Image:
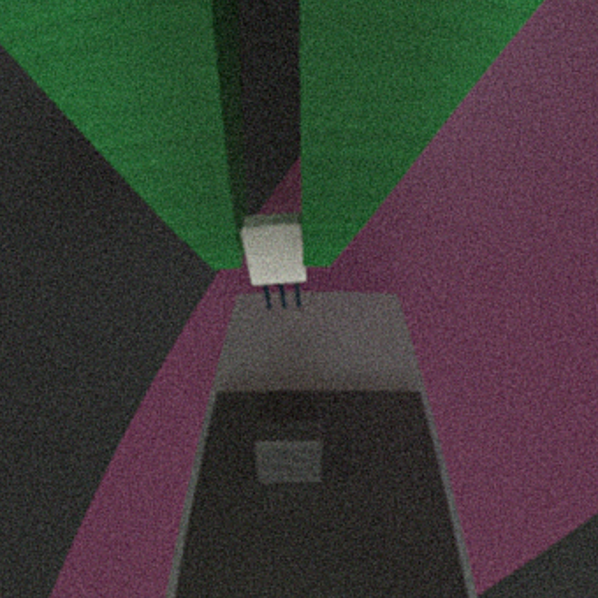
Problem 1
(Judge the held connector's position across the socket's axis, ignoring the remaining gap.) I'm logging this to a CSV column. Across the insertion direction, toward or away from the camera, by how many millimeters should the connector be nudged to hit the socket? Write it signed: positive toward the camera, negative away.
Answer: 5

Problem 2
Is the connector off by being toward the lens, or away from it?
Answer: Away from the lens, 5 mm.

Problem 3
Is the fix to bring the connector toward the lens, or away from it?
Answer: Toward the lens, 5 mm.

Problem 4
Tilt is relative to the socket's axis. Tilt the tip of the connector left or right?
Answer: Left

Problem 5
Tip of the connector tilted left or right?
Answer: Right

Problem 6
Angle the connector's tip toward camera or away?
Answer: toward

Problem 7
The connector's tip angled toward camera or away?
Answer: away

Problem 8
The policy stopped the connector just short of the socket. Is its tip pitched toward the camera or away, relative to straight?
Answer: Its tip is pitched away from the camera.
